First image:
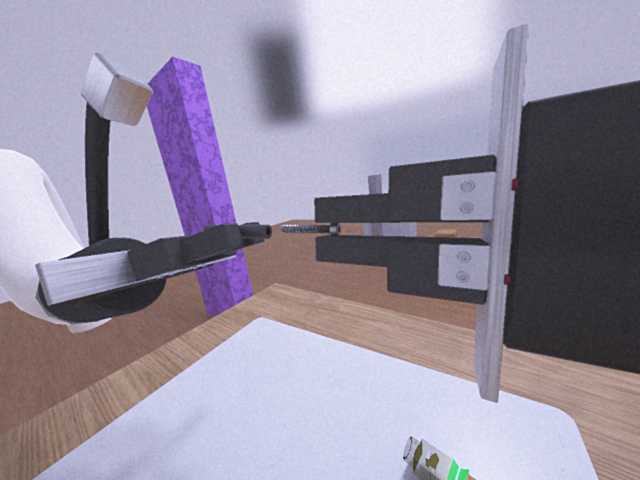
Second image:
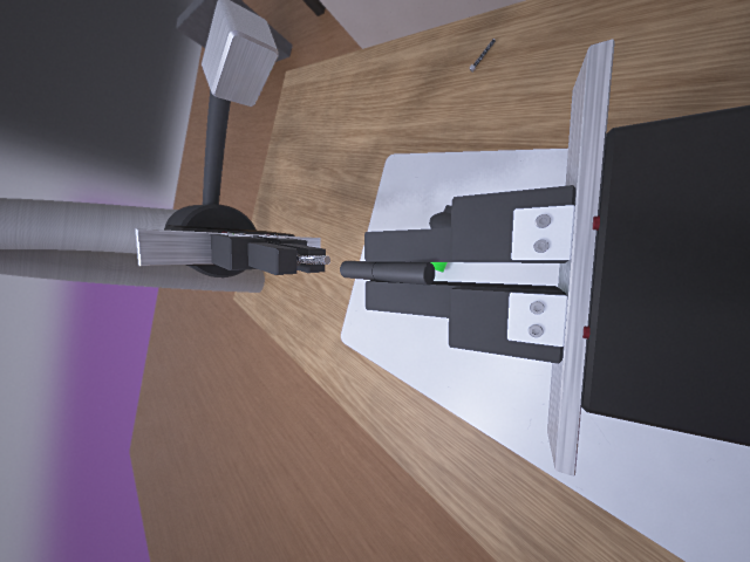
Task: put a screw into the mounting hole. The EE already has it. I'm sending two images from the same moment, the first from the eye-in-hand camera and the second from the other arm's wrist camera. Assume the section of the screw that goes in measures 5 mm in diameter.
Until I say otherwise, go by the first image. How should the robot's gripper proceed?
Shift the screw 1.6 mm toward the bottom of the picture and 4.8 mm further from the camera. Then slide it straight in.
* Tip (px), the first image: (282, 229)
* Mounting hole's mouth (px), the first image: (268, 231)
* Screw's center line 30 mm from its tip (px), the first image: (329, 229)
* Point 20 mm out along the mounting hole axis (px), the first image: (295, 231)
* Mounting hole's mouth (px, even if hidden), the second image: (346, 269)
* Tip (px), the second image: (327, 260)
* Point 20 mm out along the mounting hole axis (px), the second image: (323, 268)
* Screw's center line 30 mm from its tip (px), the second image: (298, 259)
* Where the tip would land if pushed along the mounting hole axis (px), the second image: (343, 260)
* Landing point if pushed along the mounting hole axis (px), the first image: (263, 229)
